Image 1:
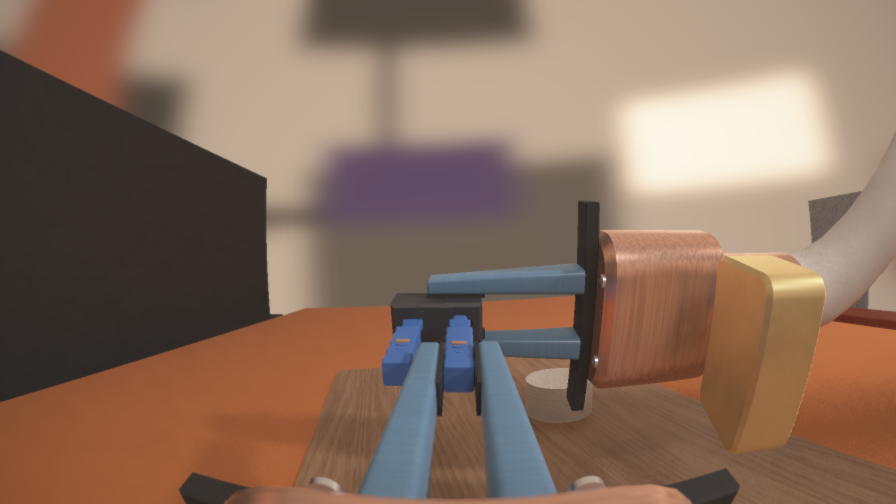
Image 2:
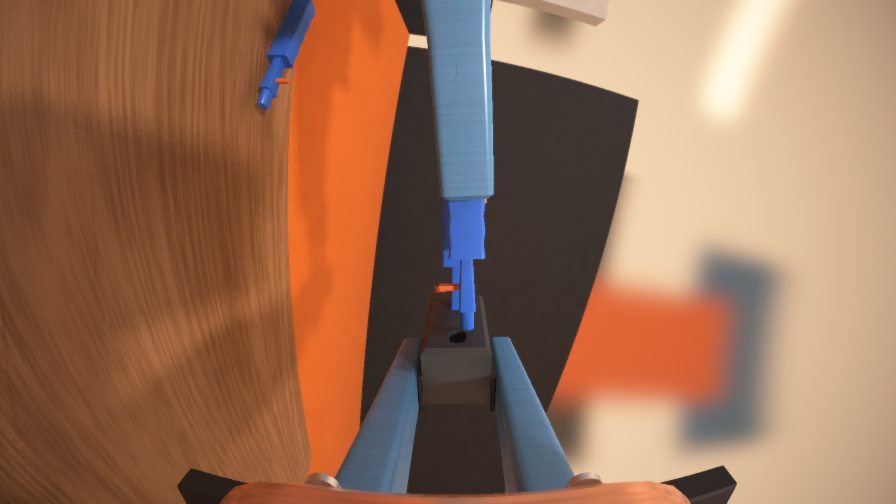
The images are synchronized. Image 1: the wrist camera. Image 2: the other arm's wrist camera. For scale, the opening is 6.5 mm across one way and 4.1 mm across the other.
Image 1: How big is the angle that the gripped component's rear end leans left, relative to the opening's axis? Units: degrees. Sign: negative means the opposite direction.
0.0

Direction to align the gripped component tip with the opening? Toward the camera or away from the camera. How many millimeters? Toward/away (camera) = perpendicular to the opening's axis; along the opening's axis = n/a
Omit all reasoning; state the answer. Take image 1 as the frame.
Away, 3 mm

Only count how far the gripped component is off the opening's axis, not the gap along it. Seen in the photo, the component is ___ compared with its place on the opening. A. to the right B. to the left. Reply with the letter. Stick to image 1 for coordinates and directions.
B

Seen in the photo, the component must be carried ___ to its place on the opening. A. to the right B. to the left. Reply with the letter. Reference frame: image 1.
A
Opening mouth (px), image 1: [464, 323]
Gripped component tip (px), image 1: [459, 319]
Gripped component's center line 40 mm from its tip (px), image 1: [459, 367]
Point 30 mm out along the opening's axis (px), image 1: [464, 357]
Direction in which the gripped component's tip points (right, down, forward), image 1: [0.03, -0.17, 0.98]
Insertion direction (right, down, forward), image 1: [0.03, -0.17, 0.98]
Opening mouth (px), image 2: [457, 336]
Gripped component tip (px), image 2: [467, 325]
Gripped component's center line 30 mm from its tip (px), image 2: [465, 207]
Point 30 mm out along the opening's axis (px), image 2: [454, 217]
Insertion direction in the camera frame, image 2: [0.03, 0.96, 0.27]
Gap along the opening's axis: 2 mm
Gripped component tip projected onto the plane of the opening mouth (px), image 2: [467, 332]
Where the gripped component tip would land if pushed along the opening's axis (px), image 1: [459, 317]
